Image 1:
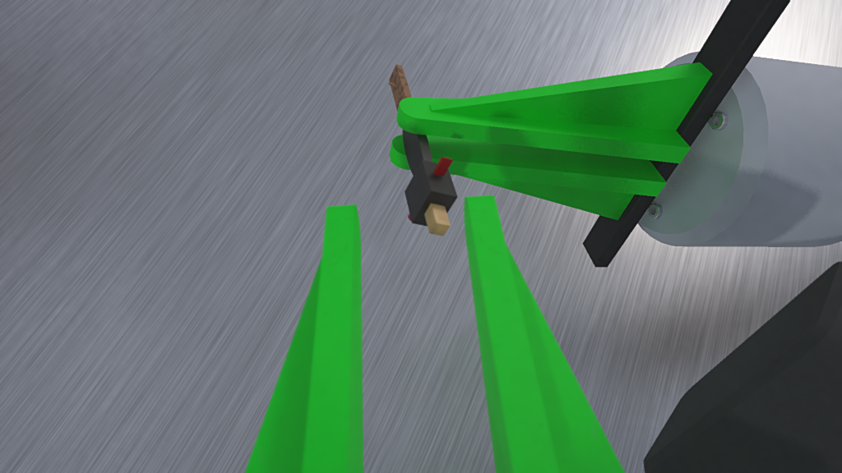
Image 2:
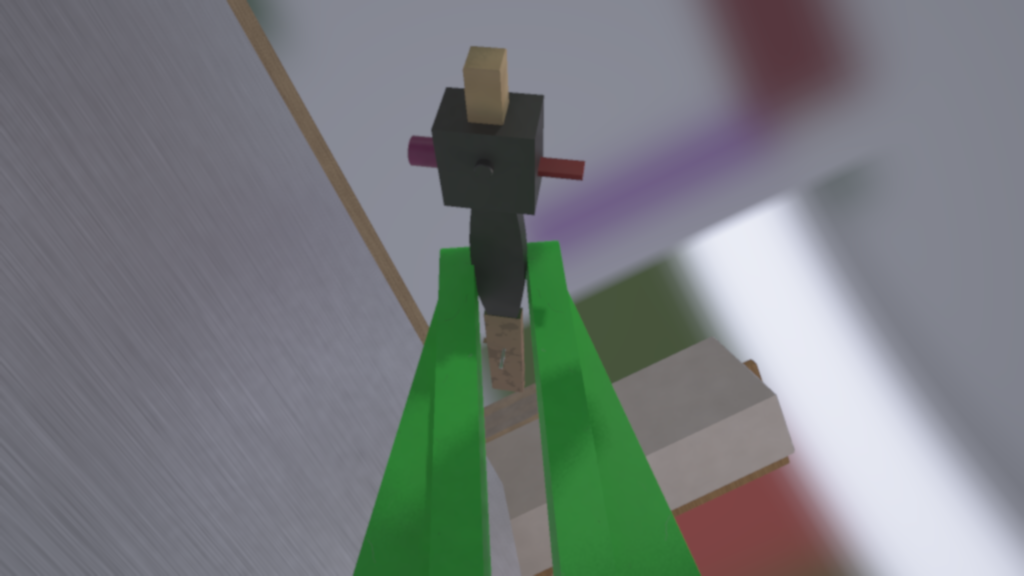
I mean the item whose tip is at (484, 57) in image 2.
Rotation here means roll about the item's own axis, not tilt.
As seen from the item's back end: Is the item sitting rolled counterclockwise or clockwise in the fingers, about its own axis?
Counterclockwise
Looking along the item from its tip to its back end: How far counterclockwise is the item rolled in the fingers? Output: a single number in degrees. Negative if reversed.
-13.2
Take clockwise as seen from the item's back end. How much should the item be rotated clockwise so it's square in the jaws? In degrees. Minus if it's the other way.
13.2
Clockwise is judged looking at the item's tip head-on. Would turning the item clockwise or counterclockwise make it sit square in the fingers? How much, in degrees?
13.2 degrees counterclockwise
